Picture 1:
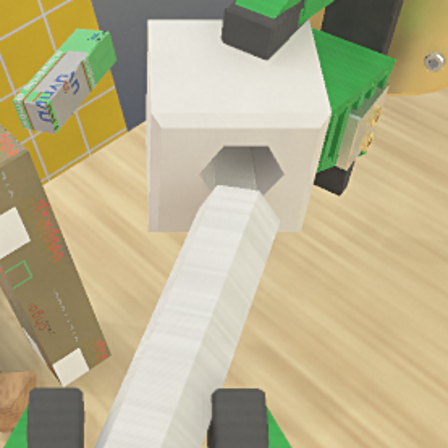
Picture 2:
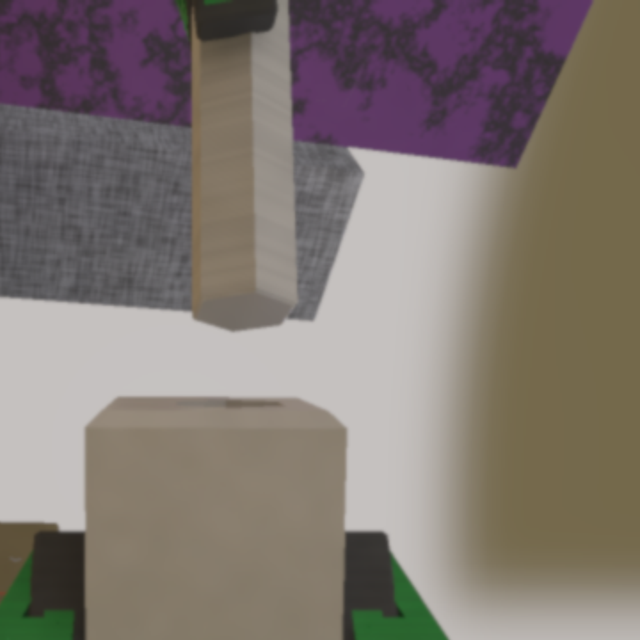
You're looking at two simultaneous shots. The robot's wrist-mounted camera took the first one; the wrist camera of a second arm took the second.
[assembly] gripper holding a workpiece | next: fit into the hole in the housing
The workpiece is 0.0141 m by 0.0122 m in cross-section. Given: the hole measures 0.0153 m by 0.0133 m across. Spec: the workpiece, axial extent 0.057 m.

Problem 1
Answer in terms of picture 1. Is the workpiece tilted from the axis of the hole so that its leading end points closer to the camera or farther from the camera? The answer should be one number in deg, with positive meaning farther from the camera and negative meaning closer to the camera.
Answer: +4
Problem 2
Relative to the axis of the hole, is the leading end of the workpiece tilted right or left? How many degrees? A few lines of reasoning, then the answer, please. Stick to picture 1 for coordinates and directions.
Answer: Leading end at (239, 213)
30 mm back along its center line: (184, 351)
If it were straight, that would be at (257, 362)
The difference has a component of 70.6 px left
At about 6.84 px/mm, that's 70.6 / 6.84 = 10.3 mm
Its rear end leans asin(10.3 / 30) = 20° that way, so its leading end points right
Answer: Right, 20 degrees
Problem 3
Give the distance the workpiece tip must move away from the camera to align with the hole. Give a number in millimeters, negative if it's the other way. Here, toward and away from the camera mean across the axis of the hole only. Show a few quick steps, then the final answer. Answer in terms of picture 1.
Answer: Picture 1: leading end at (239, 213), hole at (241, 174)
Picture 2: leading end at (243, 313), hole at (229, 403)
Let g be the gap along the axis, d the offset away from picture 1's camera, and s the offset to the right in picture 1
s ≈ -1.2 mm
In picture 1 it looks 6.4 mm out along the axis: 0.69 g + 0.72 d = 6.4
In picture 2 it looks 11.5 mm out along the axis: 1.0 g - 0.02 d - 0.06 s = 11.5
Solving: g = 11.4 mm, d = -2.0 mm
Answer: +2.0
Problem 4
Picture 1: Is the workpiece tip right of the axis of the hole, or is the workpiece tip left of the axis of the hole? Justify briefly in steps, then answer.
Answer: Leading end at (239, 213), hole at (241, 174)
Gap along the axis ≈ 11.4 mm
Pushed straight in, it lands at (233, 166)
Its miss has a component of 6.7 px left
Scale that way ≈ 5.68 px/mm
Offset = 6.7 / 5.68 = 1.2 mm
Answer: Left
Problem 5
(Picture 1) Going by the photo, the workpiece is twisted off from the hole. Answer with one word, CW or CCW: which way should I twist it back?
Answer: CW
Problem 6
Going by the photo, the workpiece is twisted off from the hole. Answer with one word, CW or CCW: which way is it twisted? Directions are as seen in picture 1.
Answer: CCW
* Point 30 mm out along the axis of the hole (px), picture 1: (258, 307)
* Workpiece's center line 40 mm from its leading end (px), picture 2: (239, 43)
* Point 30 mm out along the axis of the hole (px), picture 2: (231, 160)
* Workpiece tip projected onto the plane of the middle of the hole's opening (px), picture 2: (242, 402)
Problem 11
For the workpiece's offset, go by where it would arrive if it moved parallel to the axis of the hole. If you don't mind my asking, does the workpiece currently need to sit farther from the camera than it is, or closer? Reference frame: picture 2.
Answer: closer
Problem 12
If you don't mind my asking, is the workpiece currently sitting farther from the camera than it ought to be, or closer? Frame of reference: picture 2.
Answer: farther
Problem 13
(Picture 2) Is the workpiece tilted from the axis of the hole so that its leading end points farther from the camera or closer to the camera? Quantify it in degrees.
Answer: Closer, 21 degrees
